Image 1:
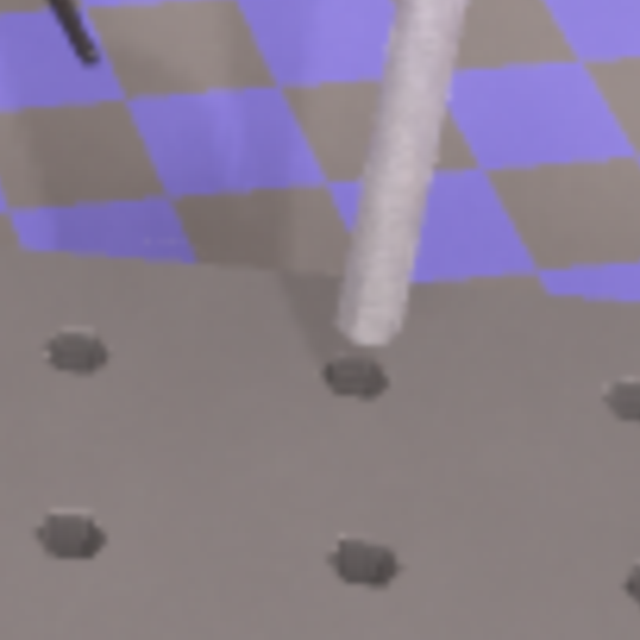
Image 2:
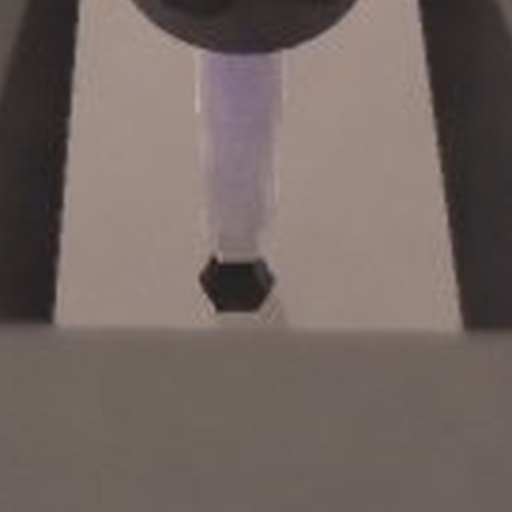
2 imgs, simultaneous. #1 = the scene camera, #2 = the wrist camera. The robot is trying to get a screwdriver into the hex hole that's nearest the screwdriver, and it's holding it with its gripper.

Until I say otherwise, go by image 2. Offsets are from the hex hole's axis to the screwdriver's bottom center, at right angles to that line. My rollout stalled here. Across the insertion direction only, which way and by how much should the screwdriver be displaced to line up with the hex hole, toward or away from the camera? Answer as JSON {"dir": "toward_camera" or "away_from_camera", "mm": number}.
{"dir": "toward_camera", "mm": 2.5}
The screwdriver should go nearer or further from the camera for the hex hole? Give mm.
Nearer, 2.5 mm.
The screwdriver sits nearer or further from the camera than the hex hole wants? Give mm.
Further, 2.5 mm.
